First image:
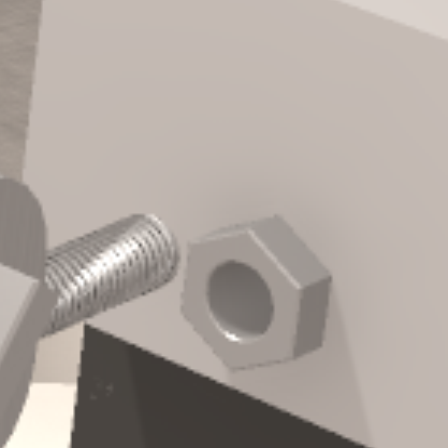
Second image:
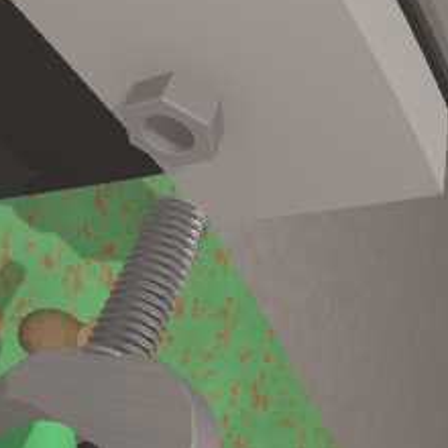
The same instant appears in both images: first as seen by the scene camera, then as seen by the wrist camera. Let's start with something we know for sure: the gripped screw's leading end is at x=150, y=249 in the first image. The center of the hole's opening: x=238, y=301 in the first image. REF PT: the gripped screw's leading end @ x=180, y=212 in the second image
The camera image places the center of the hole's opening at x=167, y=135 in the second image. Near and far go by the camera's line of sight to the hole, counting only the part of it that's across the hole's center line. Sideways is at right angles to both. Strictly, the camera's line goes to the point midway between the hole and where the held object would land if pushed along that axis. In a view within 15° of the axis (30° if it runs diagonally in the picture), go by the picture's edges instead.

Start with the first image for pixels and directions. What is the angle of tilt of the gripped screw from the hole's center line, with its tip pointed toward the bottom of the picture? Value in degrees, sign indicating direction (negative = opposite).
0

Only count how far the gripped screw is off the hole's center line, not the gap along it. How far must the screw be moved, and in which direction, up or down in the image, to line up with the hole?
11 mm down

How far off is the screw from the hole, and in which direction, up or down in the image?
11 mm up

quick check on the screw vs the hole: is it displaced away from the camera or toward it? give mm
toward the camera, 7 mm

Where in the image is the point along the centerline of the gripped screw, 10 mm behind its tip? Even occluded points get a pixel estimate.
x=102, y=269

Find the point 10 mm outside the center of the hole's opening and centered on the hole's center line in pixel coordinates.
x=193, y=321

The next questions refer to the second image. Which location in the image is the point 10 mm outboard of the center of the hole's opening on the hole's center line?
x=149, y=175

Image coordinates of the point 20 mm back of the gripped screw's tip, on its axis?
x=133, y=319

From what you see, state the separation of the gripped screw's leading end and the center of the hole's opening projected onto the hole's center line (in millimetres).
21

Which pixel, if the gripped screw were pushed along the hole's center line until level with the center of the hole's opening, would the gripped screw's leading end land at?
x=218, y=119

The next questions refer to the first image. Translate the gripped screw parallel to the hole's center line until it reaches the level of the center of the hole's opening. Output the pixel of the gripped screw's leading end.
x=244, y=210
